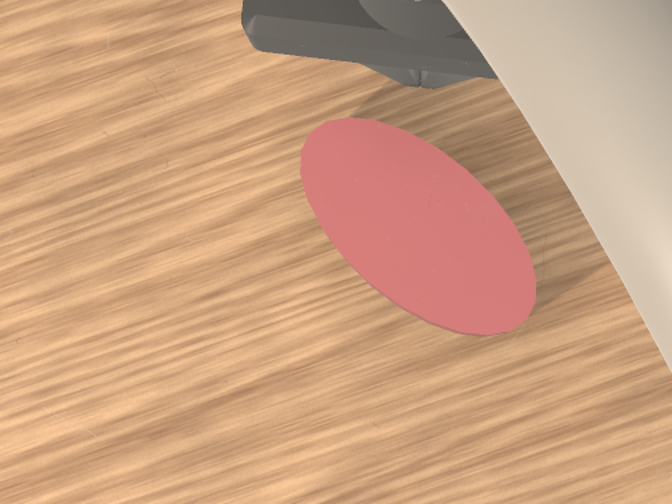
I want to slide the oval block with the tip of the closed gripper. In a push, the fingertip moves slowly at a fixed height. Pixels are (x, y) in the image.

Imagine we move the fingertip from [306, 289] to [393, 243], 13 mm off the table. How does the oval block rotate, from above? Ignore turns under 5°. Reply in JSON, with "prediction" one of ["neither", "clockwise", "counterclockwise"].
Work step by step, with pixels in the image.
In the image, it goes mostly right.
The center of mass is at [418, 230].
The push's line passes through the center of mass.
Pushing right, through the center of mass, slides it with almost no turn.
Answer: {"prediction": "neither"}
